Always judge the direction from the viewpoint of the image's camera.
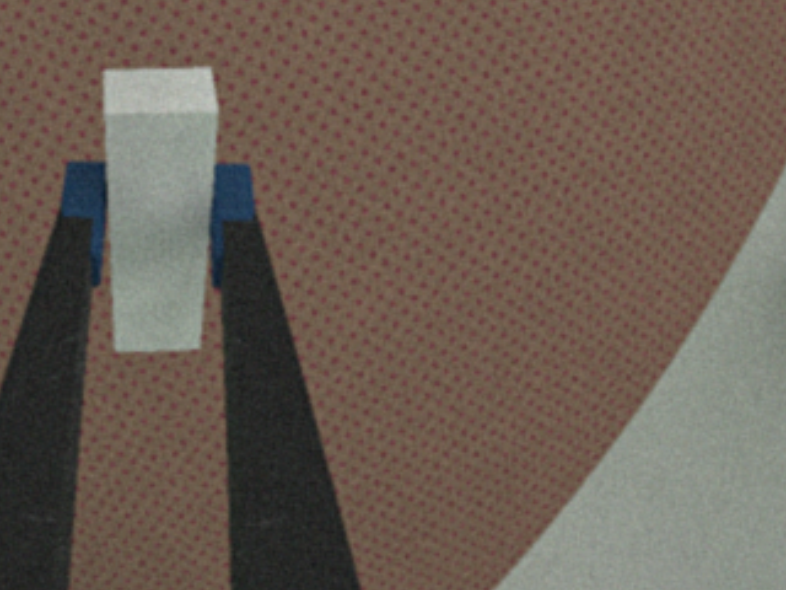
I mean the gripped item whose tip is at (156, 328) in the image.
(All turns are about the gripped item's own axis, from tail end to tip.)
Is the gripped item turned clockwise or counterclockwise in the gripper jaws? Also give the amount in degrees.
4° counterclockwise
